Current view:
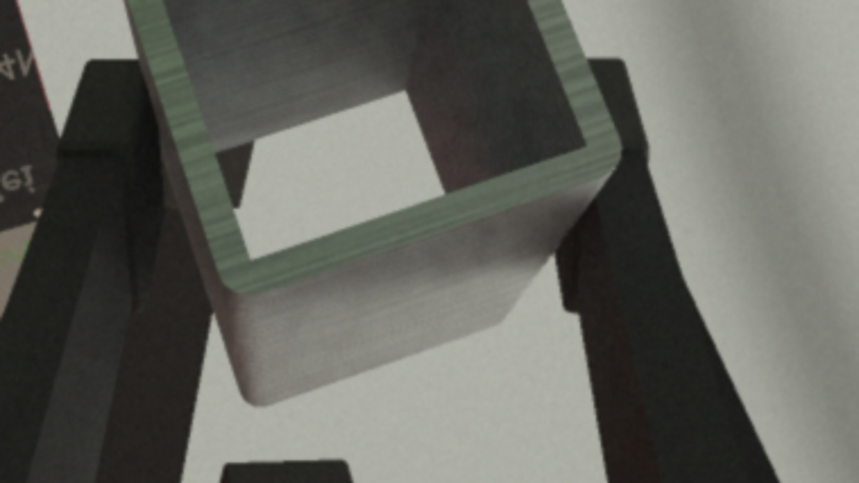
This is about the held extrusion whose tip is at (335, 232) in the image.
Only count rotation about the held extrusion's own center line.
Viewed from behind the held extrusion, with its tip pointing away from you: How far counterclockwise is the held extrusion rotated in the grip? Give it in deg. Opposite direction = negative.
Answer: 20
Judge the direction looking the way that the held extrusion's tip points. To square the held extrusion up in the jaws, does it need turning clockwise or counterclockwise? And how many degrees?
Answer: Clockwise, 20 degrees
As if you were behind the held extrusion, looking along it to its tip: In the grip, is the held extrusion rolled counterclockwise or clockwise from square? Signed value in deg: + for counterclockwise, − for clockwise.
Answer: 20
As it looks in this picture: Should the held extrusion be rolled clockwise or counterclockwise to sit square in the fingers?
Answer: Clockwise
